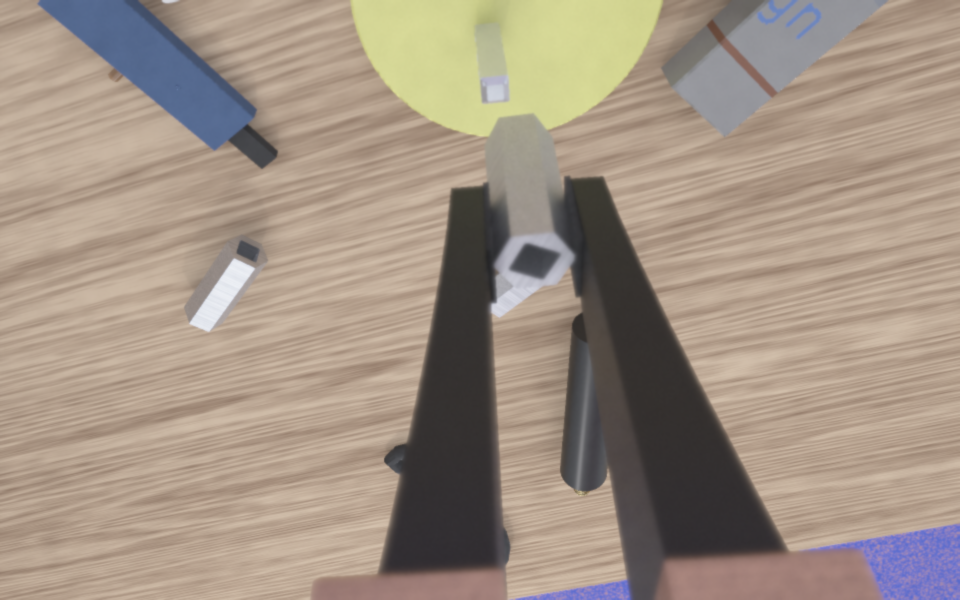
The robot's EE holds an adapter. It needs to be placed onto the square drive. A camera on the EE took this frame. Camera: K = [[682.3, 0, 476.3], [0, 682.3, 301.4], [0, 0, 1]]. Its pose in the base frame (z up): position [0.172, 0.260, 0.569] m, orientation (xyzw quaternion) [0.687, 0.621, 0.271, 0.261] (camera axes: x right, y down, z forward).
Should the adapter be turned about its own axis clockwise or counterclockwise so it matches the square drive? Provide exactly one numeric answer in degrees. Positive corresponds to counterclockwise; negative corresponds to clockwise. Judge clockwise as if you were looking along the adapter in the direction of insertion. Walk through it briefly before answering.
Across its leading end, its midline runs from (491, 130) to (544, 149)
Matched to the square drive, that would run from (488, 142) to (547, 137)
So it's rolled about 28° clockwise
Answer: +28
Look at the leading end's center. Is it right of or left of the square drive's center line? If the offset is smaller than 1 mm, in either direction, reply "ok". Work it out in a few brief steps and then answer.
Leading end at (518, 140), square drive at (495, 92)
Gap along the axis ≈ 20.5 mm
Pushed straight on, it lands at (509, 91)
Its miss has a component of 14.4 px right
Scale that way ≈ 4.54 px/mm
Offset = 14.4 / 4.54 = 3.2 mm
Answer: right
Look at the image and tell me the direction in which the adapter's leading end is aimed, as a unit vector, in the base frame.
[-0.05, 0.02, -1.00]
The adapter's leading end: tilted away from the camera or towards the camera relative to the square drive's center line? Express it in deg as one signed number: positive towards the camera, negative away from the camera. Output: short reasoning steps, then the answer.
If it were straight, the adapter would be seen about 31° from end-on
It's seen about 34° from end-on
Its tail end leans 34 - 31 = 3° away from the camera, so its leading end points towards the camera
Answer: +3
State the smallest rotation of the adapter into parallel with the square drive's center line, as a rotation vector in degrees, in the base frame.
[-1, -3, 0]
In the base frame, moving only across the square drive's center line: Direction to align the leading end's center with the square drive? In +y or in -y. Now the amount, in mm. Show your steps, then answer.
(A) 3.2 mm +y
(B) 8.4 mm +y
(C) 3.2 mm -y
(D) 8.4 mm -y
Move right ≈ -3.2 mm, along [-0.09, 1.00, 0.00]
Move away from the camera ≈ -0.3 mm, along [1.00, 0.09, 0.00]
y: -3.2 × 1.0 + -0.3 × 0.09 = -3.2 mm
Answer: C
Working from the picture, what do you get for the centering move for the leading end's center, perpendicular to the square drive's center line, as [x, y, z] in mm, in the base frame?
[0.0, -3.2, 0.0]
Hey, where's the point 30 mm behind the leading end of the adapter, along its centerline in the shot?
(531, 240)
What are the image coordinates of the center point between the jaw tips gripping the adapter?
(527, 206)
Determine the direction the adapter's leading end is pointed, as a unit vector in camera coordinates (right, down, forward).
[-0.03, -0.73, 0.68]
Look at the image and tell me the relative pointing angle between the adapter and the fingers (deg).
3°
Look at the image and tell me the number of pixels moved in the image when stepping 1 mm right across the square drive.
4.5
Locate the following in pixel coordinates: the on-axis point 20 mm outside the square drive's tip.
(502, 140)
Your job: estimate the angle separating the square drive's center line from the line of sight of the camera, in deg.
27°
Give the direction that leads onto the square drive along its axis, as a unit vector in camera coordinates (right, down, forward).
[-0.05, -0.70, 0.72]
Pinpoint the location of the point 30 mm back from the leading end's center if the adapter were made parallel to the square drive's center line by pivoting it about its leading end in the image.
(534, 234)
